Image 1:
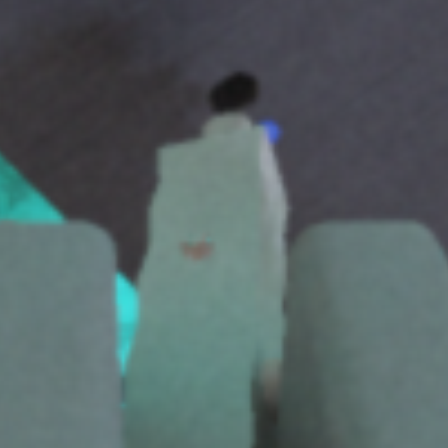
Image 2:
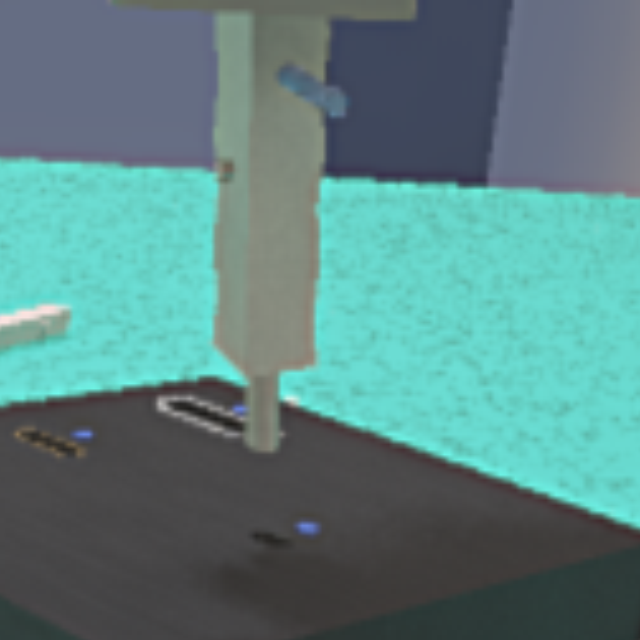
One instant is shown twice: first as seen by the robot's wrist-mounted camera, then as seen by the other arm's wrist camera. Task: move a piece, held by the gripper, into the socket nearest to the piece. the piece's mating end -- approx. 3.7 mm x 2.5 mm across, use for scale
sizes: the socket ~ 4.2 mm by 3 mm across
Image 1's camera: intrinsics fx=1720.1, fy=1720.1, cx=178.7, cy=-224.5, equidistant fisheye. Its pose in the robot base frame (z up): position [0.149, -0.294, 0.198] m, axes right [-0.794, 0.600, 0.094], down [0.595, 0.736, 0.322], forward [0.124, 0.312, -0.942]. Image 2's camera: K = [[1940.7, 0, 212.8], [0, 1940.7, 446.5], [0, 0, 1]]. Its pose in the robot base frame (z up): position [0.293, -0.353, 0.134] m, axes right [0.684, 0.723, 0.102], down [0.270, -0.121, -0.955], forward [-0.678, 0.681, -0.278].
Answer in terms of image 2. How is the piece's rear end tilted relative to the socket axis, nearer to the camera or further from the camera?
nearer

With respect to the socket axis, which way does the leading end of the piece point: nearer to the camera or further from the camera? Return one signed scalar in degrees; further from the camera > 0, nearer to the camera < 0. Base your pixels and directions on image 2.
9.7

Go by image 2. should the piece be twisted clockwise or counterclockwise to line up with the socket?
counterclockwise

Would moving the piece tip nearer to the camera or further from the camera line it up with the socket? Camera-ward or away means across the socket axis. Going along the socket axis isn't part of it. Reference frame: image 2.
further

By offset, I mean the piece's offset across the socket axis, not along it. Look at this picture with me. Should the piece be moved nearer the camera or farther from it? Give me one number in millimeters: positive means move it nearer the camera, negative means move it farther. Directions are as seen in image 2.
-2.0 mm

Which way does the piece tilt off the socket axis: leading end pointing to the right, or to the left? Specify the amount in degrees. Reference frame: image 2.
right, 4.6°
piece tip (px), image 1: [228, 129]
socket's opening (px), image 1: [233, 94]
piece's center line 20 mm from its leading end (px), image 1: [218, 254]
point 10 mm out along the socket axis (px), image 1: [249, 158]
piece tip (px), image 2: [261, 443]
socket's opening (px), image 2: [273, 538]
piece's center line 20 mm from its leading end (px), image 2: [266, 231]
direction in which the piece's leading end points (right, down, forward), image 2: [-0.01, 0.90, 0.43]
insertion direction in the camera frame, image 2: [-0.10, 0.96, 0.28]
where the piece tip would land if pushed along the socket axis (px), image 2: [250, 543]
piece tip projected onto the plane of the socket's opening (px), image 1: [214, 70]

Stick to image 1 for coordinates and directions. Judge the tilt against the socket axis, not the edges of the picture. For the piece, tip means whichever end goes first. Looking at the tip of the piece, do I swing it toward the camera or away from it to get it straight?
Toward
